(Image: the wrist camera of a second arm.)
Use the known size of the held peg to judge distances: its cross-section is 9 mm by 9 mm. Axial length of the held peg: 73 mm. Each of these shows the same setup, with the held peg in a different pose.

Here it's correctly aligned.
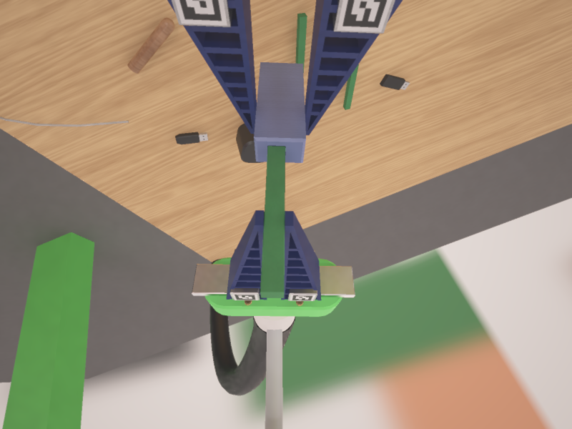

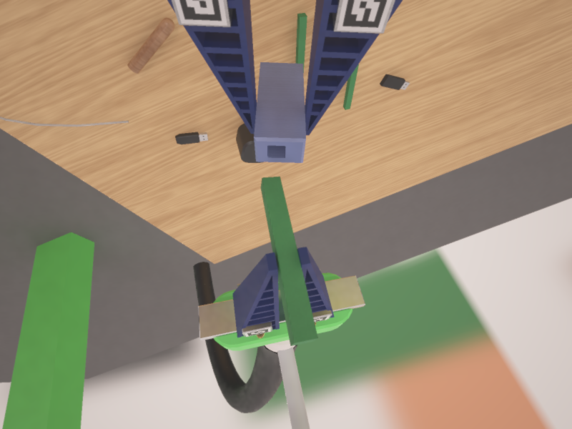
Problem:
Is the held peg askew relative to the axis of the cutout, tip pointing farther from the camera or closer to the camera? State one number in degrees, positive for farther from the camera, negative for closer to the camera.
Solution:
0
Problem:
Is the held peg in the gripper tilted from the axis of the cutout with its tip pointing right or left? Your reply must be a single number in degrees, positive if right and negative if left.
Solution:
-12
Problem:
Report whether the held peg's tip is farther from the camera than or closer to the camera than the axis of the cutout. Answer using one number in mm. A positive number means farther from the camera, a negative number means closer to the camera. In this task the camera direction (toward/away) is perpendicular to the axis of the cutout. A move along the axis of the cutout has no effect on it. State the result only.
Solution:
2.0
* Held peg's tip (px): x=270, y=182
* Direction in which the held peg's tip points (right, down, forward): [-0.20, -0.85, 0.49]

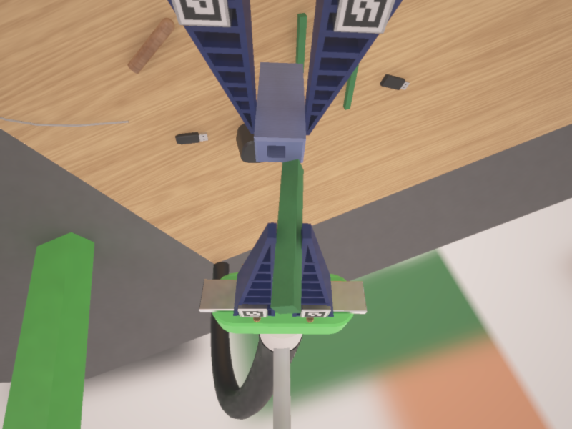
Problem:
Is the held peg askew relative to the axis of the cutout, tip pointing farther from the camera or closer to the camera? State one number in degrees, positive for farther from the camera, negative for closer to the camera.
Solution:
5
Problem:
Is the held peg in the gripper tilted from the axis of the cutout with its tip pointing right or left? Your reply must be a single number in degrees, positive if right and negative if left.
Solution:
3
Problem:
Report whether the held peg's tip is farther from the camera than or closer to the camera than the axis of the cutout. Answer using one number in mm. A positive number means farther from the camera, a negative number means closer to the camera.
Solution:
3.8
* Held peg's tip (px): x=293, y=166
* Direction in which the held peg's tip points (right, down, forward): [0.05, -0.81, 0.58]

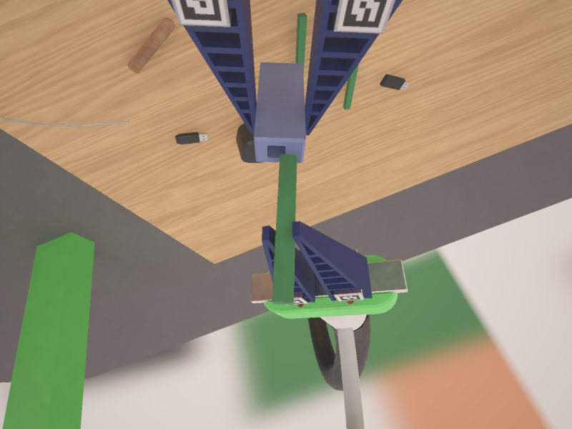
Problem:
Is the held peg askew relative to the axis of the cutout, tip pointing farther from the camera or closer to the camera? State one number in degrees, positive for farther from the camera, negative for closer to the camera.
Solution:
-7
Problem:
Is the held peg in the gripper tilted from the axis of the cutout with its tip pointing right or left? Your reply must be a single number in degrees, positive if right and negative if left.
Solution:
2
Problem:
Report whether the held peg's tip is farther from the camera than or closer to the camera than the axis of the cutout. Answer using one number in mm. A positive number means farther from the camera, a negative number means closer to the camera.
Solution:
4.7
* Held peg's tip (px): x=288, y=159
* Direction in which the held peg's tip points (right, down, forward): [0.03, -0.91, 0.41]

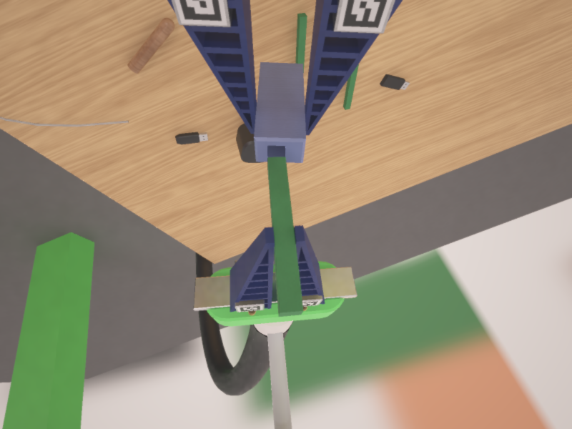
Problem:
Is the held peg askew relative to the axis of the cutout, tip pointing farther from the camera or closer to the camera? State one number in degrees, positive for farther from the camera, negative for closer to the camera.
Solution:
-2
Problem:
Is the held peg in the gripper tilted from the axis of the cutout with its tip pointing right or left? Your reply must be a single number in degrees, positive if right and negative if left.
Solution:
-6
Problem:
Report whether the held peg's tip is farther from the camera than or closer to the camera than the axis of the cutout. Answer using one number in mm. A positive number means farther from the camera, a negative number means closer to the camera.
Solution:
0.1
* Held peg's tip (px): x=276, y=162
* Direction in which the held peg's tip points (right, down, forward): [-0.10, -0.87, 0.48]

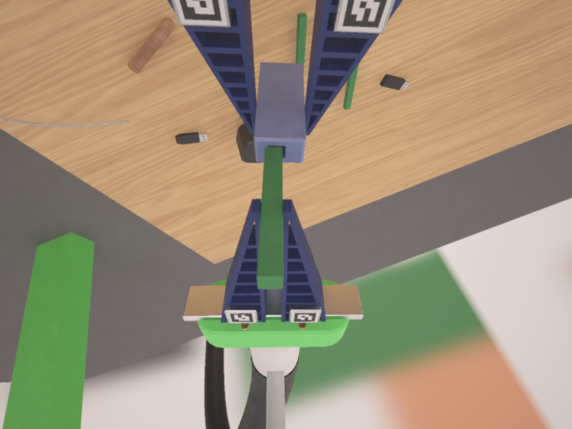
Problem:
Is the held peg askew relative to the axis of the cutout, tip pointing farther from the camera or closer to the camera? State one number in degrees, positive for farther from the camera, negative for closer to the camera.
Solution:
12
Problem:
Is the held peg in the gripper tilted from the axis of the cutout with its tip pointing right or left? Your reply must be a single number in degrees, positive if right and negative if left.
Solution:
0
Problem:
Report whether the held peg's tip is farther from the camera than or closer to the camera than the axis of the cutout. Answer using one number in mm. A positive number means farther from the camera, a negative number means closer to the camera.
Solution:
0.5
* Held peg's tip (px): x=273, y=154
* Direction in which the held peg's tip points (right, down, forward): [-0.02, -0.74, 0.68]

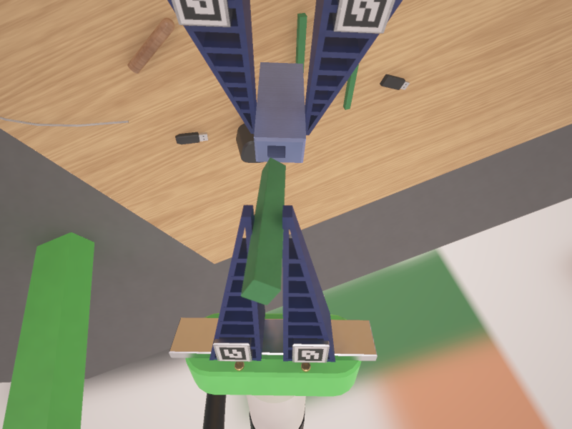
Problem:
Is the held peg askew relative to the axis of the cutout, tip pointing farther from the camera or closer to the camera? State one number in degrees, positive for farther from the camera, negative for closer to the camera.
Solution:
22
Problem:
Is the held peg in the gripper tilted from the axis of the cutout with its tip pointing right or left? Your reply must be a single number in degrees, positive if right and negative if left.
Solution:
2
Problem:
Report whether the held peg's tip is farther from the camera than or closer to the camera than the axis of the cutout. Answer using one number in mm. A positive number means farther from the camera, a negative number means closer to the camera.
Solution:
-1.3
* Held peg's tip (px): x=273, y=168
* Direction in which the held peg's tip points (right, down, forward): [0.01, -0.61, 0.79]
